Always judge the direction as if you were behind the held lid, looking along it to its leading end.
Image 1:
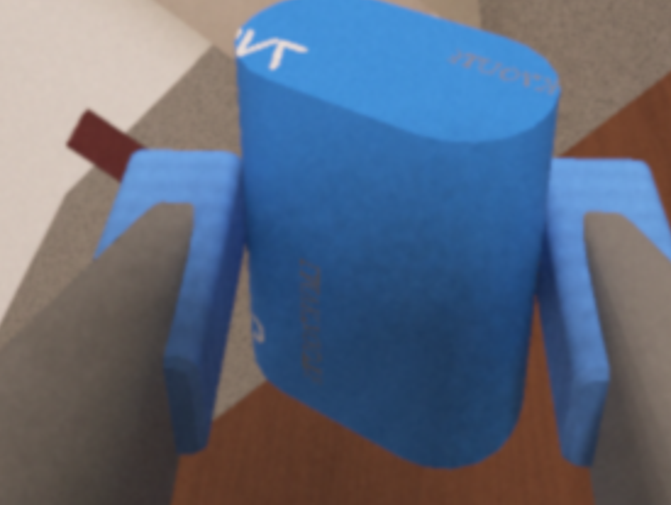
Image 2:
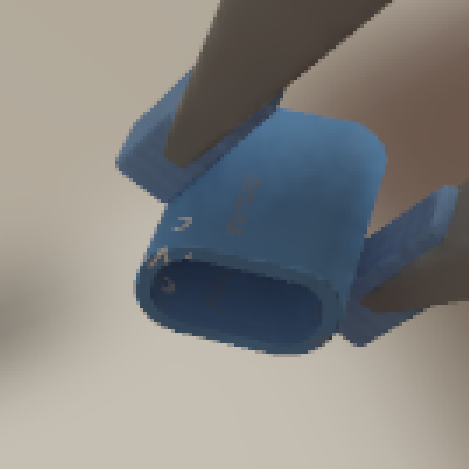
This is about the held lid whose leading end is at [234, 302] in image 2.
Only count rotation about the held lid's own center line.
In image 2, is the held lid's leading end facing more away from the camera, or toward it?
toward
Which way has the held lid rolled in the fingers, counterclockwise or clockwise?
clockwise
